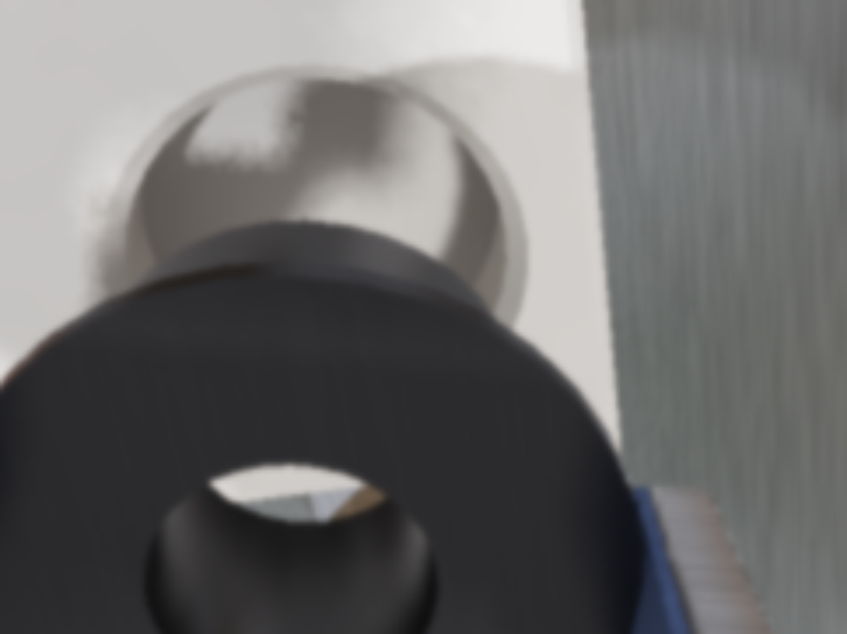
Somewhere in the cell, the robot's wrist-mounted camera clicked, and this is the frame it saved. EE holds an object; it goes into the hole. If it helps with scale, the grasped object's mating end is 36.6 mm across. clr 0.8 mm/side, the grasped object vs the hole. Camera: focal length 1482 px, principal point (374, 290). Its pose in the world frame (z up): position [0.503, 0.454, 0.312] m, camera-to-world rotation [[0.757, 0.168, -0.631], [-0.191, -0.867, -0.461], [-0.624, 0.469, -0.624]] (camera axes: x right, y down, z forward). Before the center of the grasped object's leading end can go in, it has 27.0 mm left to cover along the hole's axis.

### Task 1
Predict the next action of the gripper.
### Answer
It's lined up and straight, so guide it straight in.

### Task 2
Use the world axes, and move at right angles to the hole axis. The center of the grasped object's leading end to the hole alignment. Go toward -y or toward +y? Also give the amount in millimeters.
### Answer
0.2 mm +y

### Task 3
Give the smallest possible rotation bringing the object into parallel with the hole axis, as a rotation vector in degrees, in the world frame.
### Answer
[0, 0, 0]

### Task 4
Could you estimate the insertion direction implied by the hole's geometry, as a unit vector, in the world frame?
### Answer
[-0.64, 0.00, -0.77]
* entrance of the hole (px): (315, 268)
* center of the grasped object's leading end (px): (304, 419)
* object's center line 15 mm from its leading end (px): (295, 531)
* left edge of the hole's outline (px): (122, 253)
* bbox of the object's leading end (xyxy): [84, 220, 525, 592]
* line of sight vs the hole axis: 27°
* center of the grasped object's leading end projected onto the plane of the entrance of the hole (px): (316, 270)
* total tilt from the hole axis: 0°
